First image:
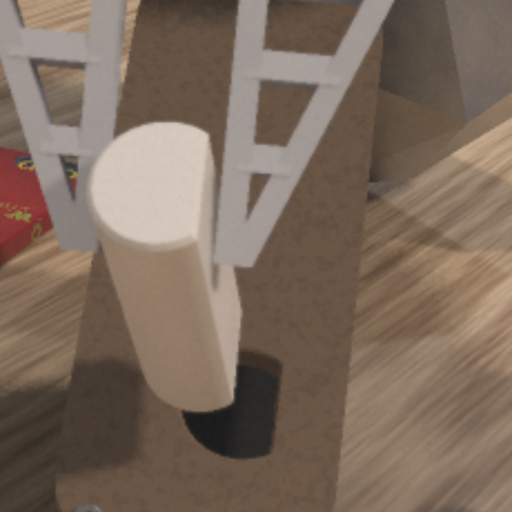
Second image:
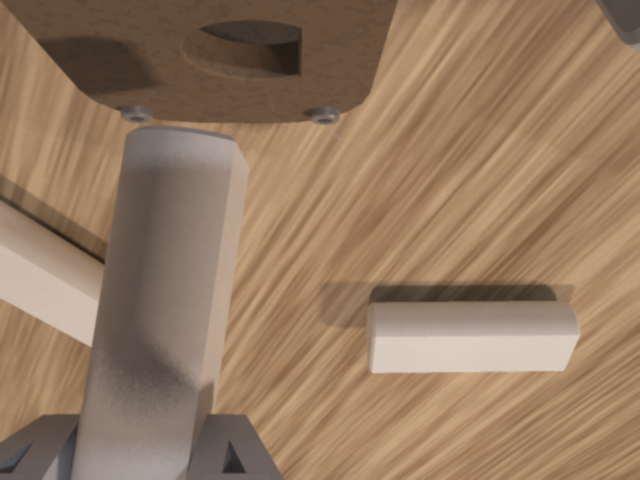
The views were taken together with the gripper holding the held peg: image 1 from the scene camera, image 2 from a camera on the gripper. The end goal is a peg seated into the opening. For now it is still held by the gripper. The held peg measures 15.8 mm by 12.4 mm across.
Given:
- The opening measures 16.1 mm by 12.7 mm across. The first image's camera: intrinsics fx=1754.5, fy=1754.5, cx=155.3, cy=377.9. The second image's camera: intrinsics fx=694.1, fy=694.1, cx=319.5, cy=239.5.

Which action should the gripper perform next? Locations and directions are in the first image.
Tilt the peg's back end 8° right and 2° to the far side, pivoting on its tip. Shift the peg 5.6 mm right and 1.0 mm to the near side. Then push it straight in.
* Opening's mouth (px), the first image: x=241, y=403
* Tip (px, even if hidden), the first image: x=202, y=356
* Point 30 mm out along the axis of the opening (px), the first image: x=254, y=295
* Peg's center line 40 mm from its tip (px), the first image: x=164, y=200
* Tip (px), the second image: x=202, y=145
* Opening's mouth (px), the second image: x=256, y=54
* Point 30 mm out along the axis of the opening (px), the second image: x=252, y=327
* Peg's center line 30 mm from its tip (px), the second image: x=159, y=428
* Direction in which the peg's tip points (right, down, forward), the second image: [0.13, -0.99, 0.10]
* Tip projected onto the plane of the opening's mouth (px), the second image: x=204, y=50
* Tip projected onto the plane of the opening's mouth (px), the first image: x=200, y=392
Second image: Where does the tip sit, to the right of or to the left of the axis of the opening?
Left
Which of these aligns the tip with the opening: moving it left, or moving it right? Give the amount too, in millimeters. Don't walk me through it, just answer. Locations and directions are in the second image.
Right, 5.7 mm
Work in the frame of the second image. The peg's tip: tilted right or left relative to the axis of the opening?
Right
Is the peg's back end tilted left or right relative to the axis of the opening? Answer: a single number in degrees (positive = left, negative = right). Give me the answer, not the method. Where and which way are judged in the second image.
7
